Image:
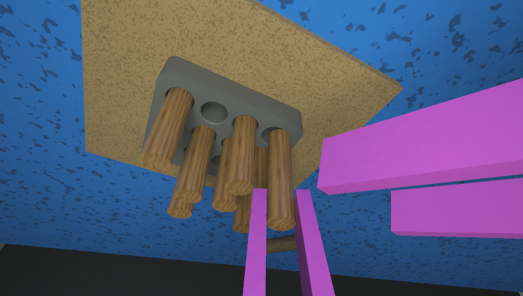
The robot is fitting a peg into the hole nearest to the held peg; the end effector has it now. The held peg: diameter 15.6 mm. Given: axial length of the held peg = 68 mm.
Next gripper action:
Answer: Swing the peg's tail end 3 deg farther from the camera, pivoting on its tip. Shift the peg 3.9 mm left. Then guide it straight in.

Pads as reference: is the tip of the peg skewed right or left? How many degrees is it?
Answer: 1 deg right

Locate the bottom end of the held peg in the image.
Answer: (279, 137)

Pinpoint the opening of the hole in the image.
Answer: (274, 136)

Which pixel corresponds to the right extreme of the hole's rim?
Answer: (286, 136)

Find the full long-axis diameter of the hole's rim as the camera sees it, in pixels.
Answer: 24

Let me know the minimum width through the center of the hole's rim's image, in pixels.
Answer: 17

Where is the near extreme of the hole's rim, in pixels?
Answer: (273, 127)

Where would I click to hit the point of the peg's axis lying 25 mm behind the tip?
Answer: (279, 163)

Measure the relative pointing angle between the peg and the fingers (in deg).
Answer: 18

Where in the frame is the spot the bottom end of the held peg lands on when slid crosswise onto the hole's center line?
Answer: (274, 137)

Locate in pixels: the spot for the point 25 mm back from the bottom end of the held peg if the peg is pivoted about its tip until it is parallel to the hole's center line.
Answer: (280, 164)

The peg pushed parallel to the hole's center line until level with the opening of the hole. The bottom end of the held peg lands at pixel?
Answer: (279, 136)
